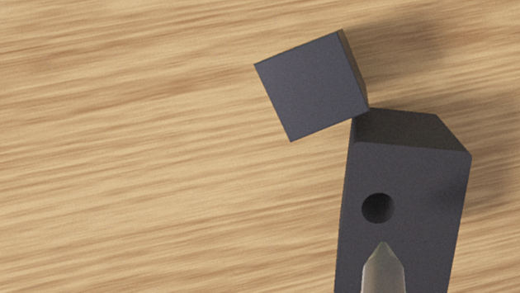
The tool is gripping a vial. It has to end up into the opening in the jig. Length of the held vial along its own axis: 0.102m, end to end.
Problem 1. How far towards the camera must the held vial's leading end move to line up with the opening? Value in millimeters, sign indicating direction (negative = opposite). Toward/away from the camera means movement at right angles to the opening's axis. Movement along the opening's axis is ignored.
1.6
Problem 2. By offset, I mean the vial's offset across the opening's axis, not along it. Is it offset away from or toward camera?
Away
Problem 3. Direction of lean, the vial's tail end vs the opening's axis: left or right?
left
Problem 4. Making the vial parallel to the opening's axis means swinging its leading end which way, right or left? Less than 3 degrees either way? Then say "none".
left
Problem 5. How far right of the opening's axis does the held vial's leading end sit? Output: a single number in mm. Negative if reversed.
0.2
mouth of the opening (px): (378, 208)
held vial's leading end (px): (383, 245)
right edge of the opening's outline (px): (395, 205)
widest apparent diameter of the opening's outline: 34 px
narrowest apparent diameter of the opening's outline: 31 px
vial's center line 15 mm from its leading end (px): (383, 272)
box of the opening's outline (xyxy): [361, 192, 395, 223]
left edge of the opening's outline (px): (361, 210)
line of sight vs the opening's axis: 34 degrees
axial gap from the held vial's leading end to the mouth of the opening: 26.3 mm
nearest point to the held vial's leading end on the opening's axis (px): (382, 242)
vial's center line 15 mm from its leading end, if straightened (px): (386, 272)
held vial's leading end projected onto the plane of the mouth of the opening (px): (379, 210)
